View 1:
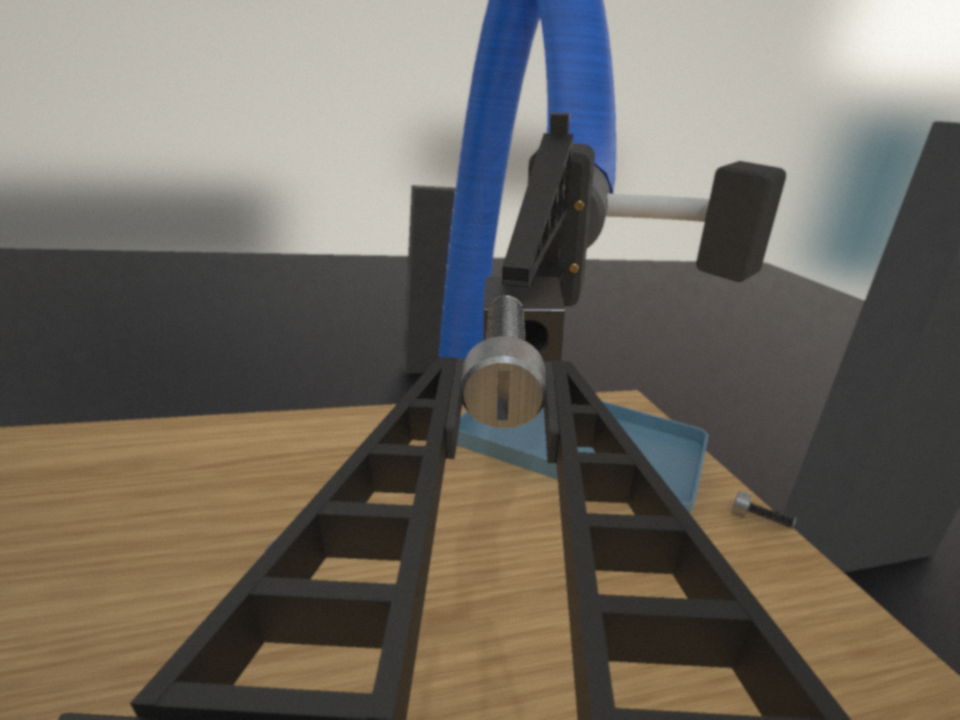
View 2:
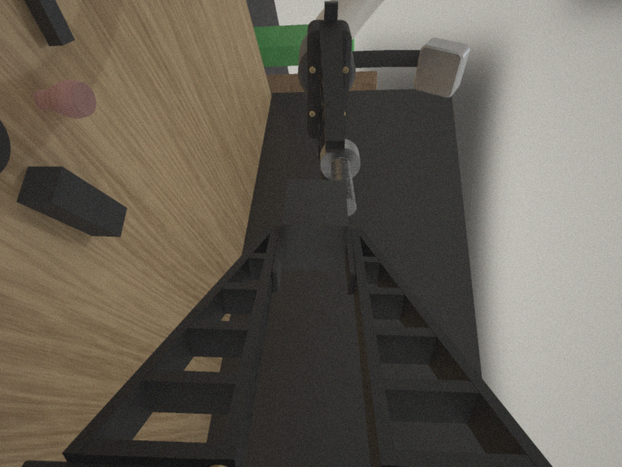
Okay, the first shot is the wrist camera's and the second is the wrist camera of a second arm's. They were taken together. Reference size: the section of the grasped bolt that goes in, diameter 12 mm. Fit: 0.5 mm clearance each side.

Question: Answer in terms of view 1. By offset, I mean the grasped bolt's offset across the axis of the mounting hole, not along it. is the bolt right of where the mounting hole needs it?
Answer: no

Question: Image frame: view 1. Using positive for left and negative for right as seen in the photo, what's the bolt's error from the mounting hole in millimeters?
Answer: +7.3 mm

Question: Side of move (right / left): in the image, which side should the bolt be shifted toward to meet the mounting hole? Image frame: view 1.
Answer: Right

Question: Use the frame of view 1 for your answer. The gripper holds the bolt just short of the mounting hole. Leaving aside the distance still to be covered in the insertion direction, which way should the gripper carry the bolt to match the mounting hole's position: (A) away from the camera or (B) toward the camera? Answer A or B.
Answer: A
